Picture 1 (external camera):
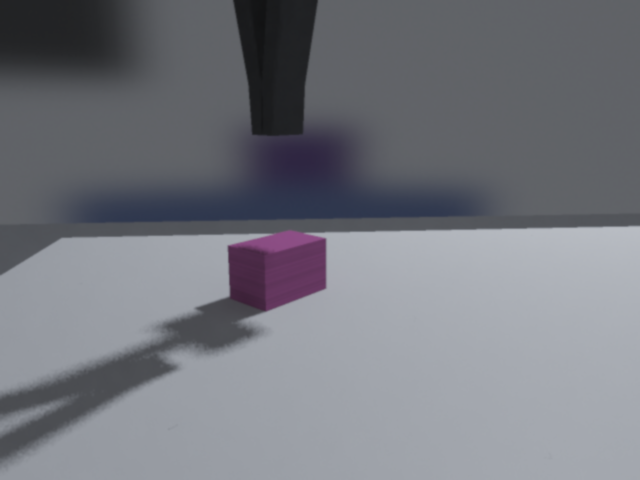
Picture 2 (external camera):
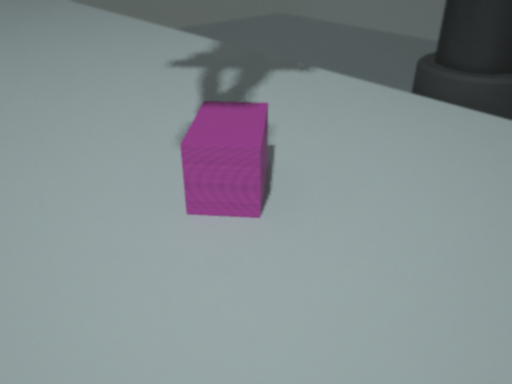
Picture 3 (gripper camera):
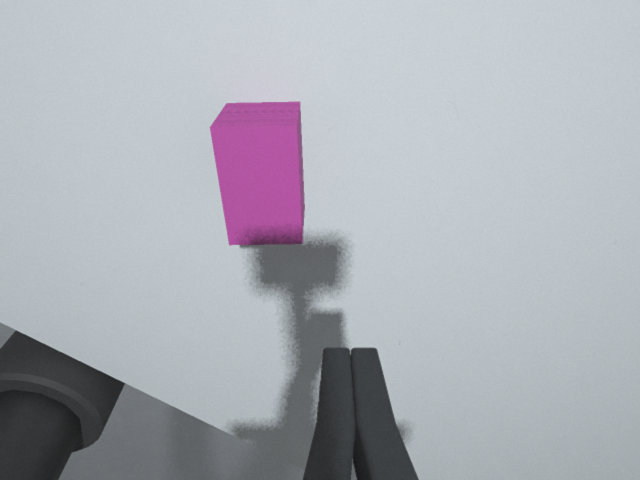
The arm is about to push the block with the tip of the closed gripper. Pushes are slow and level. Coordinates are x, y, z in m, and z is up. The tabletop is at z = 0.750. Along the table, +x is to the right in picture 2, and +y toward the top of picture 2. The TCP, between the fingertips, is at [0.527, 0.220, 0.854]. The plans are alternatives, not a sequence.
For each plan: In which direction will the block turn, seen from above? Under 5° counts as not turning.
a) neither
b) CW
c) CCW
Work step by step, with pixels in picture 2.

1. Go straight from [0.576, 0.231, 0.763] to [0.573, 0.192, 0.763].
Center of mass: [229, 155]
Path: [264, 128] to [259, 157]
Looking along the push, its line passes 0.014 m left of the center of mass.
Pushing on the left turns it clockwise.
Answer: b

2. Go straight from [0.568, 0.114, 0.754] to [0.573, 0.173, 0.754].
Center of mass: [229, 155]
Path: [247, 275] to [259, 192]
Looking along the push, its line passes 0.016 m right of the center of mass.
Pushing on the right turns it counterclockwise.
Answer: c

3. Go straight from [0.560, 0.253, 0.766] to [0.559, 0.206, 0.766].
Center of mass: [229, 155]
Path: [237, 110] to [232, 141]
The line of the push goes through the center of mass.
That leaves almost no lever to turn it.
Answer: a

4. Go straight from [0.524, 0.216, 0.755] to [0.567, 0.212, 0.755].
Center of mass: [229, 155]
Path: [171, 151] to [247, 154]
Looking along the push, its line passes 0.027 m left of the center of mass.
Pushing on the left turns it clockwise.
Answer: b

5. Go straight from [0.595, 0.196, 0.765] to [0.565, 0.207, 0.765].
Center of mass: [229, 155]
Path: [302, 150] to [244, 141]
Looking along the push, its line passes 0.022 m right of the center of mass.
Pushing on the right turns it counterclockwise.
Answer: c

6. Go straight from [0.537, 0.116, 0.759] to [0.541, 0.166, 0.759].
Center of mass: [229, 155]
Path: [161, 260] to [190, 190]
Looking along the push, its line passes 0.016 m left of the center of mass.
Pushing on the left turns it clockwise.
Answer: b

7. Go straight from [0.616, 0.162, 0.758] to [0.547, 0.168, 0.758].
Center of mass: [229, 155]
Path: [356, 196] to [203, 189]
Looking along the push, its line passes 0.019 m left of the center of mass.
Pushing on the left turns it clockwise.
Answer: b
